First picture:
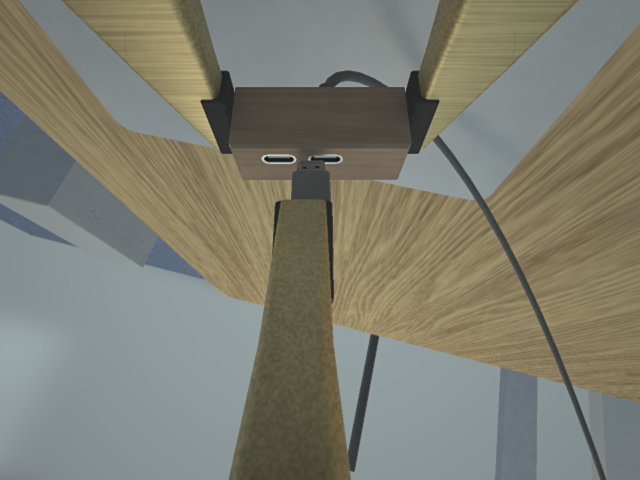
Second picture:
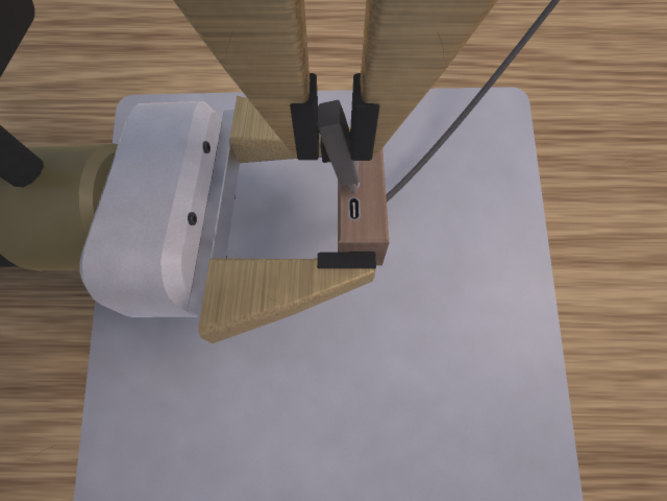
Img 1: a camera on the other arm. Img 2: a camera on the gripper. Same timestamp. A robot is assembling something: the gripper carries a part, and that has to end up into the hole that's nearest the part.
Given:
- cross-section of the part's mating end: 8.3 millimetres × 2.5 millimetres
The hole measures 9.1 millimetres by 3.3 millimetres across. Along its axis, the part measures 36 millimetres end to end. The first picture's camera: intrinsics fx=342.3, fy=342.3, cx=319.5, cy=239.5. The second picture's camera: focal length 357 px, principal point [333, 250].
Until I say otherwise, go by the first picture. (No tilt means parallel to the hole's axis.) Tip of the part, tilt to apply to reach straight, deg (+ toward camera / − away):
15°
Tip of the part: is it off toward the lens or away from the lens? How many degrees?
Away from the lens, 15°
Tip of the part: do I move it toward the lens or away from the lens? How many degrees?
Toward the lens, 15°
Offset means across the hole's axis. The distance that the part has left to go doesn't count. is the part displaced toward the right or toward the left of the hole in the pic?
toward the left
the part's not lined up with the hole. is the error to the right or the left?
to the left
